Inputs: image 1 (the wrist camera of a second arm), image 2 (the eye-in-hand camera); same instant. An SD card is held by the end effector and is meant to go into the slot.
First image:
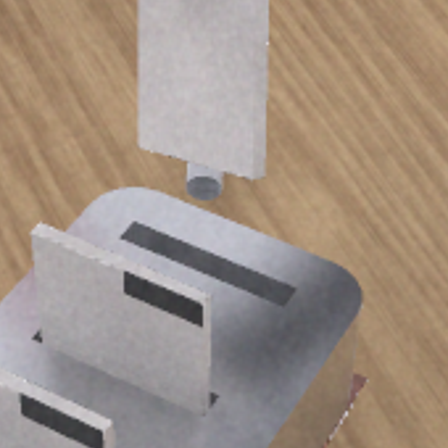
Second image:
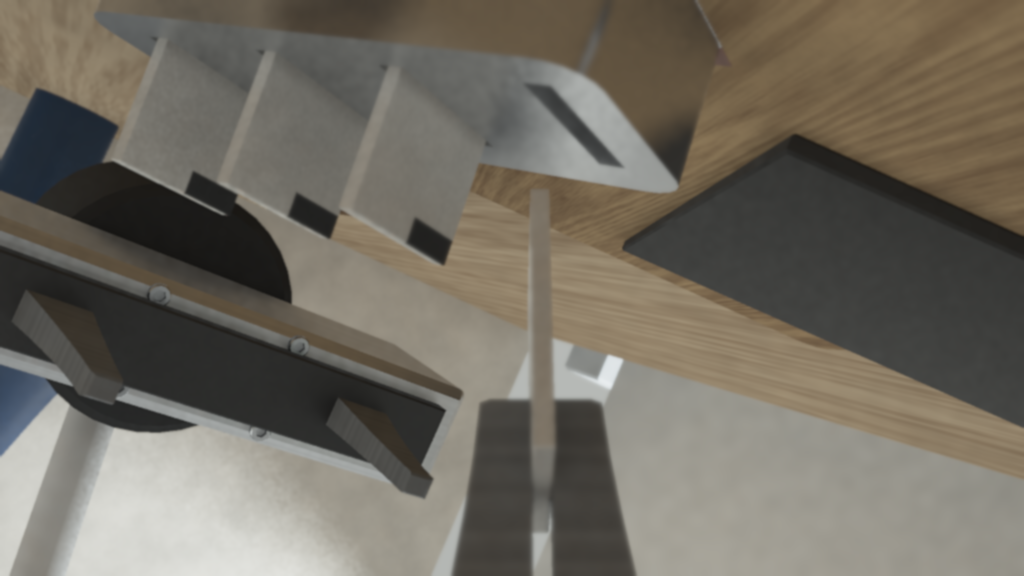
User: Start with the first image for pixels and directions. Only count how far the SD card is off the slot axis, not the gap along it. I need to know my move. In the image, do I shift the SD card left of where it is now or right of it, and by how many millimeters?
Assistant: Right of it, 1.2 mm
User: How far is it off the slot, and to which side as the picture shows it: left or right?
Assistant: 1.2 mm to the left
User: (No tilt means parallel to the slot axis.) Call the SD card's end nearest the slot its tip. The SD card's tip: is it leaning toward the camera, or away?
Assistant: toward
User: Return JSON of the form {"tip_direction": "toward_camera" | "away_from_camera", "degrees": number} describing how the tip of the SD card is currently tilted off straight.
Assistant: {"tip_direction": "toward_camera", "degrees": 30}
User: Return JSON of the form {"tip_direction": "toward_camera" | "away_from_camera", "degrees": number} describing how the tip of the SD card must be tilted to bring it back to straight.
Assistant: {"tip_direction": "away_from_camera", "degrees": 30}
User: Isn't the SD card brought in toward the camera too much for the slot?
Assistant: No
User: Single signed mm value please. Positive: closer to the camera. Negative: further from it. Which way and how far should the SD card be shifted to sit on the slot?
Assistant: 1.7
